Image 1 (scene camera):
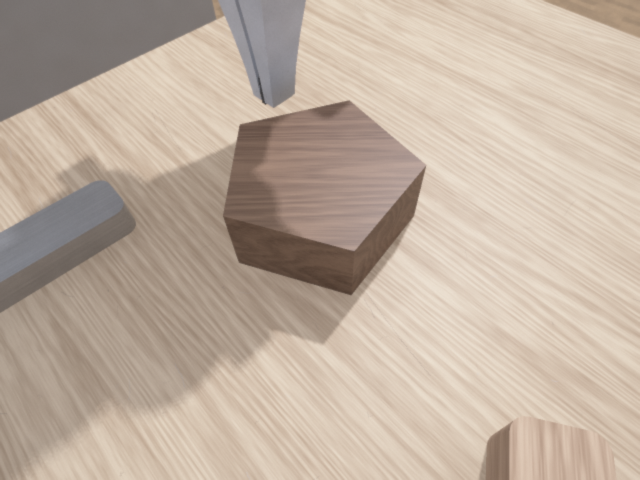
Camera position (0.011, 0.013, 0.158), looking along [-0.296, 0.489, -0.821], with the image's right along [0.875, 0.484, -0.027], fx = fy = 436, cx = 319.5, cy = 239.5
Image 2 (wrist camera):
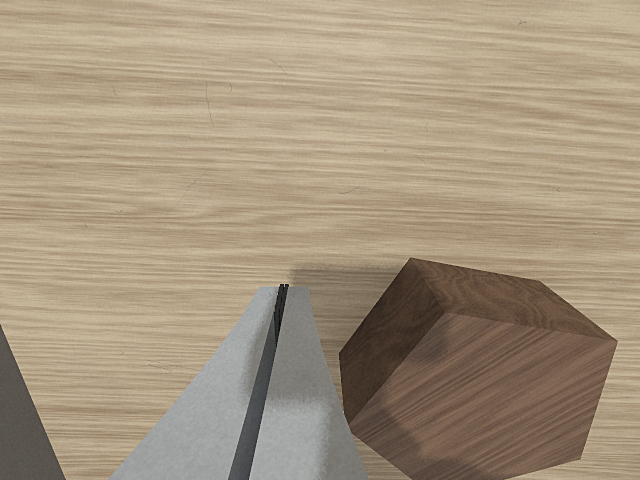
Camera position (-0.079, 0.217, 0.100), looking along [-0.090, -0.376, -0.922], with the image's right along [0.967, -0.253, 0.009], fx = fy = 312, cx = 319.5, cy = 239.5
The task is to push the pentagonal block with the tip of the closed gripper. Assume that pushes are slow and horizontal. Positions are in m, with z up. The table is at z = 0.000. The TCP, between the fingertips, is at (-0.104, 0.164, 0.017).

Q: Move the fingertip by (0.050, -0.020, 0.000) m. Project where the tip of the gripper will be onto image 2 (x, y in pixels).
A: (450, 321)

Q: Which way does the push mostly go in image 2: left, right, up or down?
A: right

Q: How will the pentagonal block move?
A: It slides, and turns clockwise by about 25° (seen from above).

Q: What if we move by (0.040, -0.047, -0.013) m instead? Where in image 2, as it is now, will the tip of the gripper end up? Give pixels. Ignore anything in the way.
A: (418, 358)
